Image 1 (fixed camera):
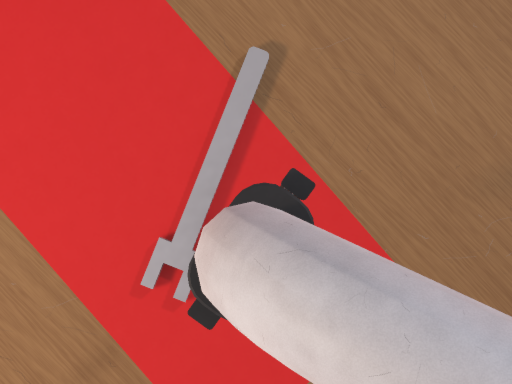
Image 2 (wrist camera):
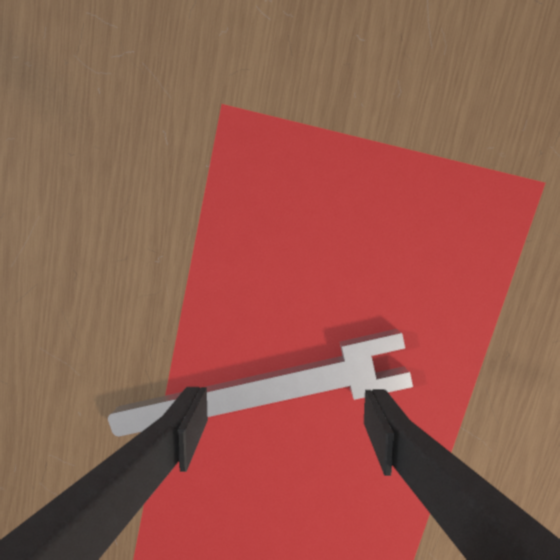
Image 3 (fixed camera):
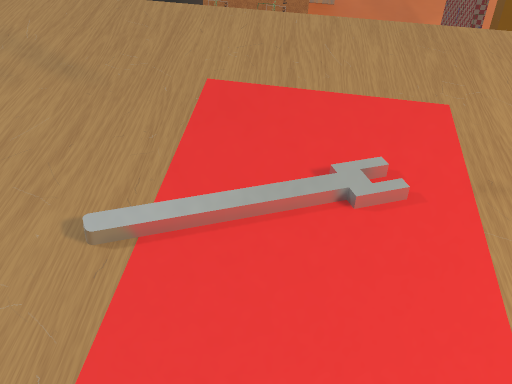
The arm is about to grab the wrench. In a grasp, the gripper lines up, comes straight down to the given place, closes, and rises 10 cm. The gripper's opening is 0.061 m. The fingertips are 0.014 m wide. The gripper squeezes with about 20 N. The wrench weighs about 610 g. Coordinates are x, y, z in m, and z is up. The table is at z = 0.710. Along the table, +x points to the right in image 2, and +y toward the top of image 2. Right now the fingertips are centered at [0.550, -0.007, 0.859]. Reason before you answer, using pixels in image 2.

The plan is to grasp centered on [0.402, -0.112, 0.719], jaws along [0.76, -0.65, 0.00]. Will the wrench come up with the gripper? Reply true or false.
Open fingertips: [86, 410] and [142, 452]
Their height above the table: 0.009 m
Way in: clear.
The fingers overlap it by 0.003 m from their tips.
They meet a corner or a slope.
That's too steep for friction to hold.
Answer: false
